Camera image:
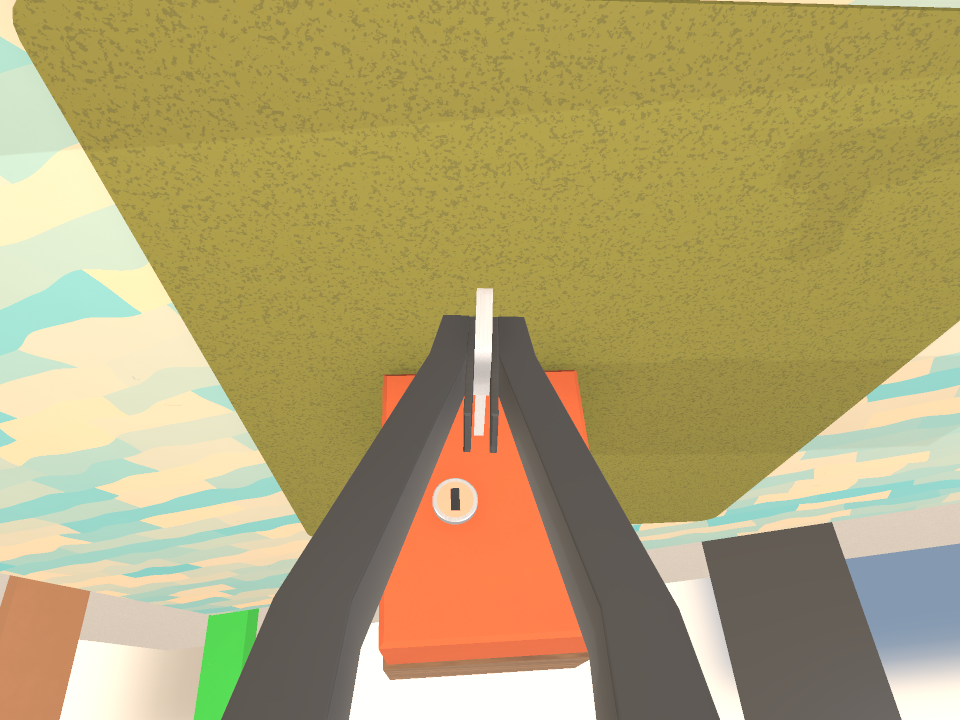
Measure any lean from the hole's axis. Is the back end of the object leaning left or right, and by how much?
Left, 2°
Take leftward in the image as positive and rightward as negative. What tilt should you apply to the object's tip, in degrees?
2°
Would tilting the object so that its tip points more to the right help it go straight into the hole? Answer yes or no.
no
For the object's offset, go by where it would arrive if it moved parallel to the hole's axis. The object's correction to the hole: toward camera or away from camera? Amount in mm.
Toward camera, 0.9 mm.
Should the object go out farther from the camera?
No
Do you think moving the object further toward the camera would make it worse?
No
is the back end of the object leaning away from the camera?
yes
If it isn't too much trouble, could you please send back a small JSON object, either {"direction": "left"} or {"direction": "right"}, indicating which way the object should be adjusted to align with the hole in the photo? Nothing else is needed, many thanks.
{"direction": "left"}
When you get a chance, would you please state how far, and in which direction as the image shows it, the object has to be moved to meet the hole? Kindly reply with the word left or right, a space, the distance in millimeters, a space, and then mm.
left 5.3 mm
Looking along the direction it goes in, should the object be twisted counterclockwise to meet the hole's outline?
Yes.
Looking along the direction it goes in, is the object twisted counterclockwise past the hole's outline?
No.
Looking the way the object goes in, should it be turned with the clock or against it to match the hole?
Against it
